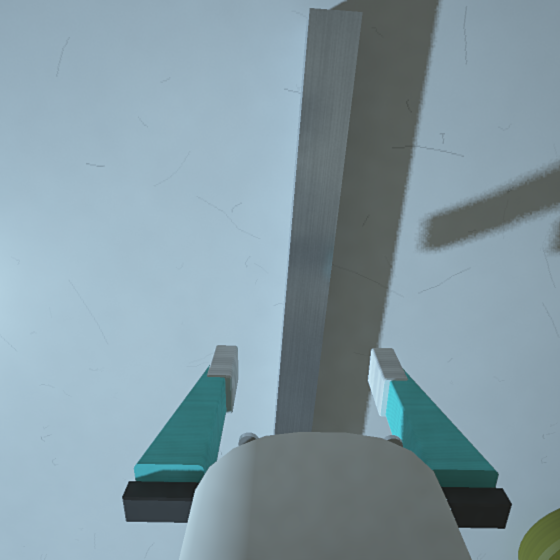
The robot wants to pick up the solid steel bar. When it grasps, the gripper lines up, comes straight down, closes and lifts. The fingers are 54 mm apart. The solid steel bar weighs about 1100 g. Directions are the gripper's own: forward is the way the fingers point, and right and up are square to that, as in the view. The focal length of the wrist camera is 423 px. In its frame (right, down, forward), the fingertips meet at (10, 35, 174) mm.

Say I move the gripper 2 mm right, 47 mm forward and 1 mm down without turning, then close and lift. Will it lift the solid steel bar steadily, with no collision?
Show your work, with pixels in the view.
Open fingertips: (251, 316) and (356, 317)
Their height above the table: 18 mm
Way in: clear.
The fingers overlap it by 7 mm from their tips.
Width at the pads: 20 mm
Once gripped, the pads press on it head-on.
Weight: about 1100 g
Center of mass: (303, 313), 0 mm horizontally from the middle of where it's gripped
The pads can hold that.
Answer: Yes.

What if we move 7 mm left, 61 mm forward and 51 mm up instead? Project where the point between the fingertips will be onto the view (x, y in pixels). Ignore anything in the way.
(287, 211)

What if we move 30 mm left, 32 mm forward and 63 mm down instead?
(241, 431)

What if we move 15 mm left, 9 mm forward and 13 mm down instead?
(268, 378)

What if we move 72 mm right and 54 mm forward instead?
(433, 310)
